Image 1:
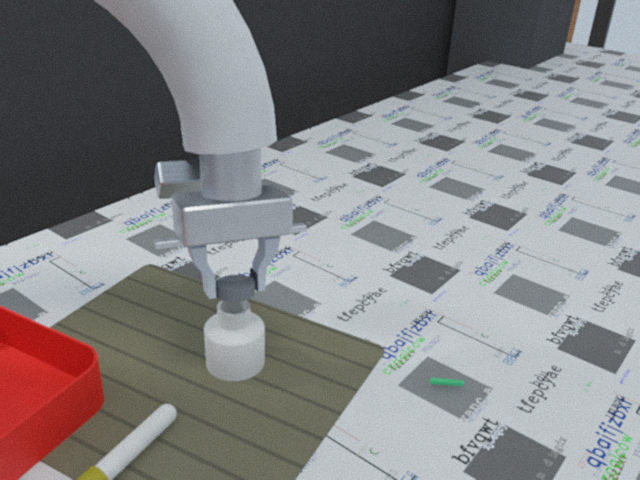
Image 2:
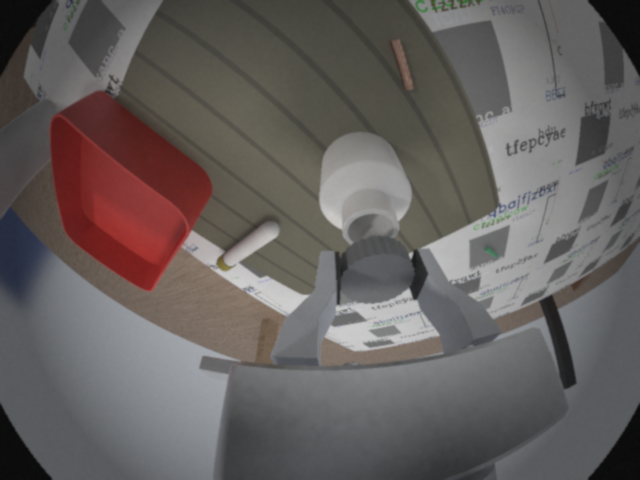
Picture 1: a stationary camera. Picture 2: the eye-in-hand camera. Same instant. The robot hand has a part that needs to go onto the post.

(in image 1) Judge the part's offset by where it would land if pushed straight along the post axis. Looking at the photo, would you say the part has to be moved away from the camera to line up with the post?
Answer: Yes
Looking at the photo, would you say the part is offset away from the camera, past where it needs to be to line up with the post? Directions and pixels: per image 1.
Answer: No
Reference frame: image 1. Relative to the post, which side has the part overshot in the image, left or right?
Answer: Right
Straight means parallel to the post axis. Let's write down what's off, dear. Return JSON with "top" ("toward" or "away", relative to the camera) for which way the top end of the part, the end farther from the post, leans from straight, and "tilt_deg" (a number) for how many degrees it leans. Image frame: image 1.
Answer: {"top": "away", "tilt_deg": 10}
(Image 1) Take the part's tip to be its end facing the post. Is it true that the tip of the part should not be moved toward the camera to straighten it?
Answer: Yes
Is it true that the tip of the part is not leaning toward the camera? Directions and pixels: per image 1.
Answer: No
